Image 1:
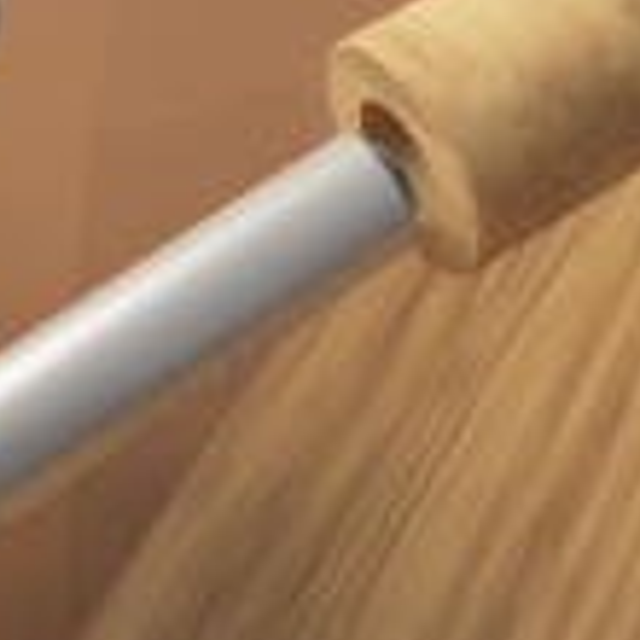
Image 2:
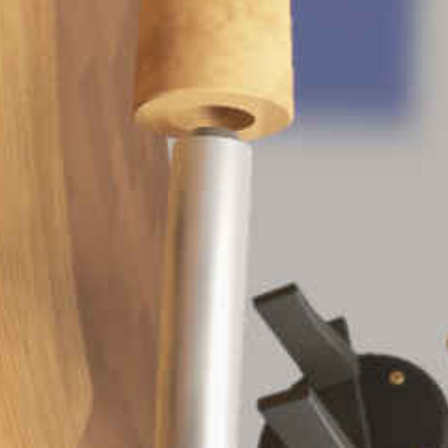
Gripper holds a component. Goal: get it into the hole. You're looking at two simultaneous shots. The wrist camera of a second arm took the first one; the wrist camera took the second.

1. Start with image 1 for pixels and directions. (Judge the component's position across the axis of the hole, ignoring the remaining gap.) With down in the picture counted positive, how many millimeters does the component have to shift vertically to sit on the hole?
-1.1 mm
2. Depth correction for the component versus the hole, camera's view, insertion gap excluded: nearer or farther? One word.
farther
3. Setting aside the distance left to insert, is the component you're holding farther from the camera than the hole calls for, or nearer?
Nearer
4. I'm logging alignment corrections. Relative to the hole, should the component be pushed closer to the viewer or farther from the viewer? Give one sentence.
It should be pushed farther from the viewer.
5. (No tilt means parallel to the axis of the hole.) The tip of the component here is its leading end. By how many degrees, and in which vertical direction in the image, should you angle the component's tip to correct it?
2° down
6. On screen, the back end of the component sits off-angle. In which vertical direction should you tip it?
Up
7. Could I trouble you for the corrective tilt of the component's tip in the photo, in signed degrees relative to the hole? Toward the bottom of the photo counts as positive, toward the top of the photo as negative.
+2°
